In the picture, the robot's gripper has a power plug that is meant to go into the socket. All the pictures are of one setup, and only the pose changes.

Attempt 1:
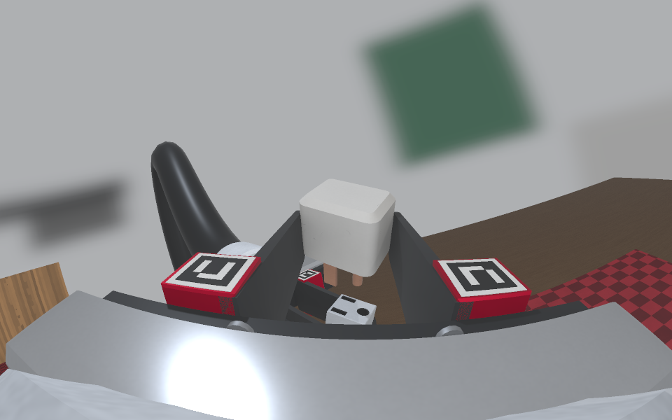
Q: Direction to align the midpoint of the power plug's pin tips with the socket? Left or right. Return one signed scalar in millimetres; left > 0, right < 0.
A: -5.7
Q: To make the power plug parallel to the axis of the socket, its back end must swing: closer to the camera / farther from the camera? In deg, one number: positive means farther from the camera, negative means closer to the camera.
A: 13
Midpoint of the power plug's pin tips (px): (346, 279)
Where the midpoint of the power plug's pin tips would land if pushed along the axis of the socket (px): (341, 308)
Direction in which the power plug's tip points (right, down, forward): [0.01, 0.87, 0.50]
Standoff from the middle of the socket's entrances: 18.5 mm

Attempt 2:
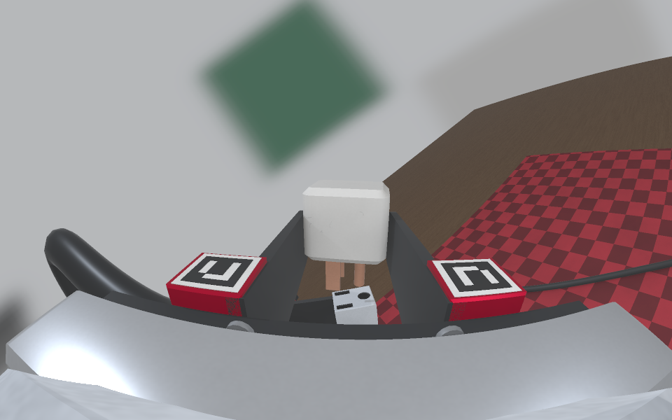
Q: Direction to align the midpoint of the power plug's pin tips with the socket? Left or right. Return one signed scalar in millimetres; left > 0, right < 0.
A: -2.2
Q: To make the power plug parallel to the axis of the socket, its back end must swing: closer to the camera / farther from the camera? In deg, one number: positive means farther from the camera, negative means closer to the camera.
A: 0
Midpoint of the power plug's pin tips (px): (346, 283)
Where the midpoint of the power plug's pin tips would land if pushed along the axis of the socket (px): (350, 310)
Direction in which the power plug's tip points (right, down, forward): [0.00, 0.97, 0.26]
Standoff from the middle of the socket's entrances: 15.8 mm

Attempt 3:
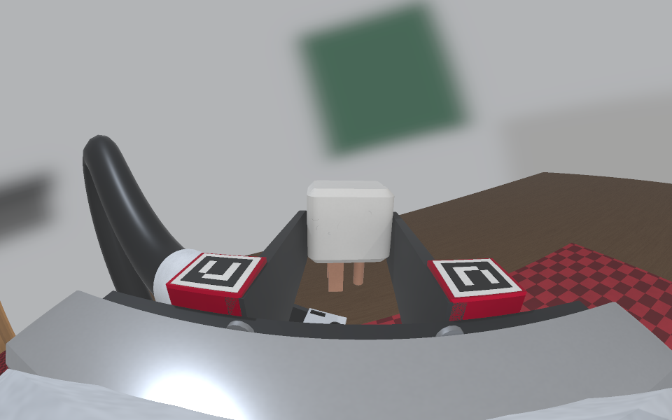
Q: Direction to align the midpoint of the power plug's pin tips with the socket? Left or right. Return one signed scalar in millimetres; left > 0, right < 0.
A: 5.5
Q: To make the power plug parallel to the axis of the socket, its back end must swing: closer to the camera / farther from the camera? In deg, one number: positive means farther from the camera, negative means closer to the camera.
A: -1
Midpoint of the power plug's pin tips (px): (345, 283)
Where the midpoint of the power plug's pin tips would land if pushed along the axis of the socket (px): (335, 325)
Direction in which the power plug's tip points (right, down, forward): [-0.02, 0.97, 0.26]
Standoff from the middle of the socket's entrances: 26.5 mm

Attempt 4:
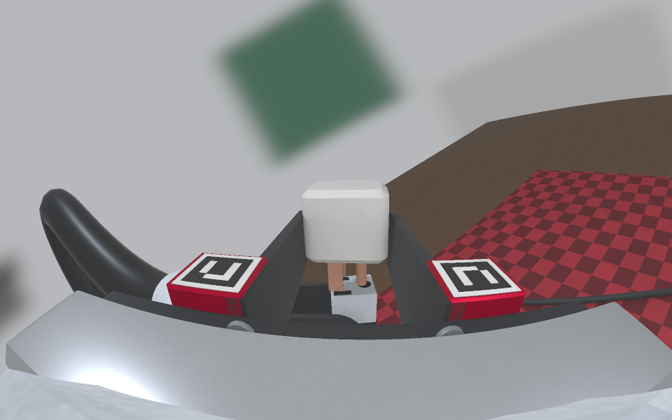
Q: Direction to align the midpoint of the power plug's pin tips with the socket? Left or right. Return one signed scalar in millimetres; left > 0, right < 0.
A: -1.7
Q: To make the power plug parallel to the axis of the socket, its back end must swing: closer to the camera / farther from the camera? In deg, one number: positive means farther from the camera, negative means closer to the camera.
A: -1
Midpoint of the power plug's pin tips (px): (348, 283)
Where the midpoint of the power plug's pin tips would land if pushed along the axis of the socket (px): (348, 289)
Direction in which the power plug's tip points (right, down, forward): [0.04, 0.96, 0.27]
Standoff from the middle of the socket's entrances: 3.3 mm
